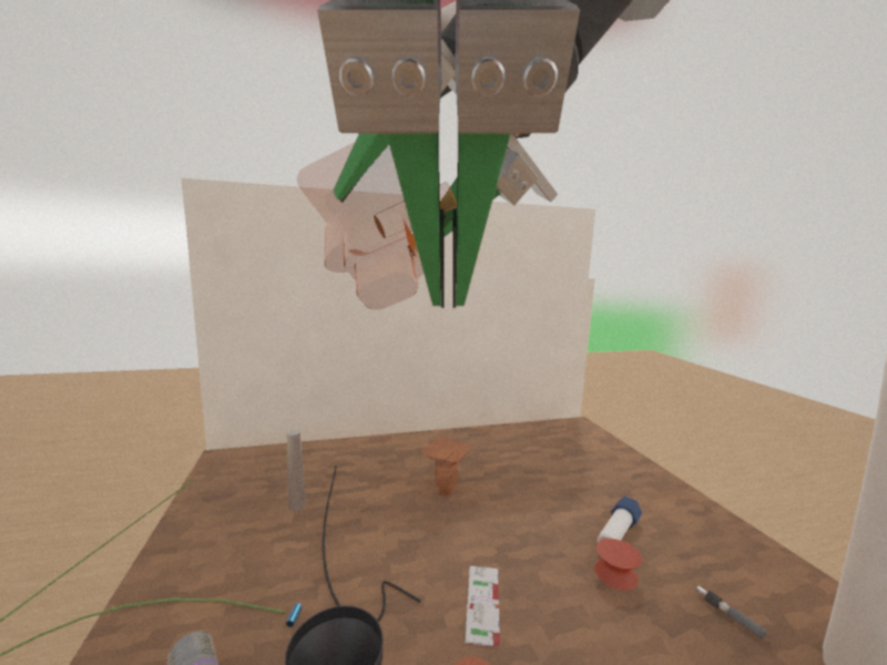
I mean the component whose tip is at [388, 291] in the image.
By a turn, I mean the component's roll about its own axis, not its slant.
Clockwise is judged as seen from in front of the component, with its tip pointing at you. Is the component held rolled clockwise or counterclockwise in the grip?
Clockwise
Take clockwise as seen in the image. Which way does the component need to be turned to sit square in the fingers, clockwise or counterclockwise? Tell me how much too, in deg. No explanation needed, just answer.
Counterclockwise, 20 deg
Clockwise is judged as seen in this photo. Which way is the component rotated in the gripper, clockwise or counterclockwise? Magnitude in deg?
Clockwise, 20 deg
